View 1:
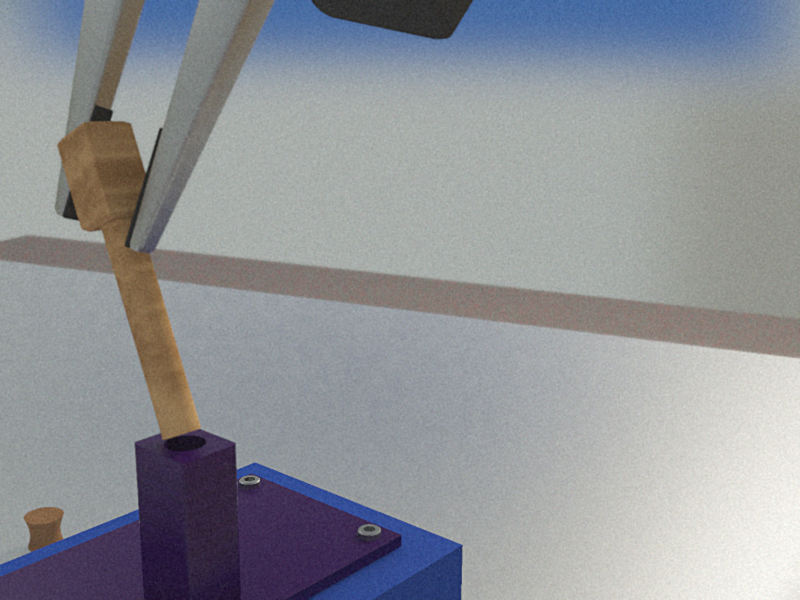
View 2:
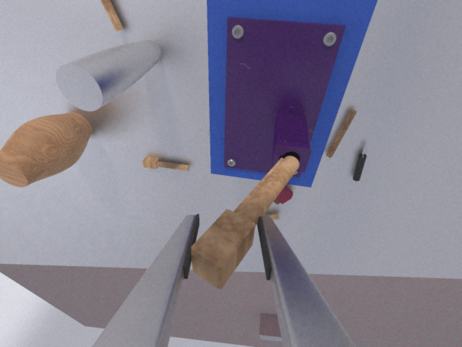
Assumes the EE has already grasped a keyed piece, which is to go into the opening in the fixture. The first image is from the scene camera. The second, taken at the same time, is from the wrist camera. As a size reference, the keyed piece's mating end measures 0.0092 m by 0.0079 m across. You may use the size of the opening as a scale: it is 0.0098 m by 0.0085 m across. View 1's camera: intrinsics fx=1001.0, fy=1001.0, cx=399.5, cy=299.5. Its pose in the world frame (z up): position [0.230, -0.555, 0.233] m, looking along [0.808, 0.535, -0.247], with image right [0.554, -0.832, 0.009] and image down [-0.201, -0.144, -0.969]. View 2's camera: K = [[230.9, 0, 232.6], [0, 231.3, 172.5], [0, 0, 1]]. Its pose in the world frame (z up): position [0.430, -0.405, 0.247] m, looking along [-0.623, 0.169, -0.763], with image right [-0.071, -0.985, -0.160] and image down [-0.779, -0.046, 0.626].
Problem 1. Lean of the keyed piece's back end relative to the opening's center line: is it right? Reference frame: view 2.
No
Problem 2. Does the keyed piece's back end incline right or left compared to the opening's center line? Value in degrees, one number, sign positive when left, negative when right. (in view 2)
+23
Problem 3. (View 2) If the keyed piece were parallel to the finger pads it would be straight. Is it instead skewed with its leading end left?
No
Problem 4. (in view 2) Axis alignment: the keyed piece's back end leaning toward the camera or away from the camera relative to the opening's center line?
Toward
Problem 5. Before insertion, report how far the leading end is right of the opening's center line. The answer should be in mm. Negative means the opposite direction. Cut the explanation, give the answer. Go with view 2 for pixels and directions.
0.0
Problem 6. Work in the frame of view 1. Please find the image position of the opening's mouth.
(185, 443)
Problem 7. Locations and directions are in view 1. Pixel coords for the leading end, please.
(182, 433)
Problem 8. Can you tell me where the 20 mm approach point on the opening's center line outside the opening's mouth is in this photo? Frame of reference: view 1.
(180, 349)
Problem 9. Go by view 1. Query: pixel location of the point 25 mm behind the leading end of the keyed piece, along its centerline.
(147, 315)
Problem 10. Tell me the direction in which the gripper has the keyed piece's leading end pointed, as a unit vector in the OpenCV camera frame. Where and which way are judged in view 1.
[0.29, 0.96, -0.05]
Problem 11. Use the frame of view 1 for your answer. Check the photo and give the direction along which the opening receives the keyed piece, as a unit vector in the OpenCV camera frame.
[-0.01, 0.97, 0.25]
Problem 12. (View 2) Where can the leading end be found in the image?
(291, 163)
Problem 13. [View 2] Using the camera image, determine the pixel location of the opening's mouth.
(290, 159)
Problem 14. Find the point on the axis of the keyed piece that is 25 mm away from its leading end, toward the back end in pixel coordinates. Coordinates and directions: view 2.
(267, 192)
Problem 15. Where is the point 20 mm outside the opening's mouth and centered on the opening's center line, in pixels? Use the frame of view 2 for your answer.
(292, 187)
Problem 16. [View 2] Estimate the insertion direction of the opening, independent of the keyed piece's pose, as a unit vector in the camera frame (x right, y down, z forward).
[0.16, -0.63, 0.76]
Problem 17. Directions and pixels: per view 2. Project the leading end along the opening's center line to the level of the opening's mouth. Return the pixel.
(291, 160)
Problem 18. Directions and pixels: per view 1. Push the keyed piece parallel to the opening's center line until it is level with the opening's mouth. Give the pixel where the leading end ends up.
(182, 444)
